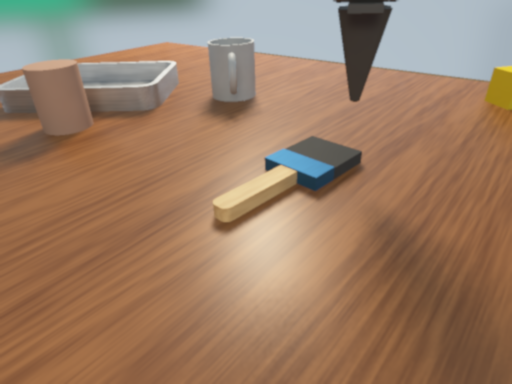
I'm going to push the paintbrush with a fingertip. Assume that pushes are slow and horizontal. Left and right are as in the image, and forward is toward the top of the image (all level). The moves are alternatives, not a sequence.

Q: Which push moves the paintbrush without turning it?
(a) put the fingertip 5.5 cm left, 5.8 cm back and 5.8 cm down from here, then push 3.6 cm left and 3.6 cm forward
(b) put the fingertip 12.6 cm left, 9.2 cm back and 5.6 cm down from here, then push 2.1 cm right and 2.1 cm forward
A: (b)

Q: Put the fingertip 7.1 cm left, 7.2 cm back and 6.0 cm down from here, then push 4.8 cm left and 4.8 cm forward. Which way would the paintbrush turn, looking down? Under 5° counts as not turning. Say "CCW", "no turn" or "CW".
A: CW

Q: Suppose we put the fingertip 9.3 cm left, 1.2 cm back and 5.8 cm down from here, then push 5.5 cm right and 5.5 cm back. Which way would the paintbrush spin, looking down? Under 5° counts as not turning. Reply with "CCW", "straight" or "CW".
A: CCW

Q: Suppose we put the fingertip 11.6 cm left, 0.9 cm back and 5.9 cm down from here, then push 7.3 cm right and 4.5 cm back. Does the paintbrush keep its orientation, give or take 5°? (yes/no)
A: no

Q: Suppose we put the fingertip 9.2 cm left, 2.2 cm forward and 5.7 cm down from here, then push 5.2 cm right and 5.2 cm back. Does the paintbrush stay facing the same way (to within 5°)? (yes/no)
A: no

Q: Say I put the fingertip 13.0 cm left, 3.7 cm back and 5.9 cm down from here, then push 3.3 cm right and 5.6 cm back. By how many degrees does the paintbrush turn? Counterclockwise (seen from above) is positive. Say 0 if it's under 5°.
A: 17
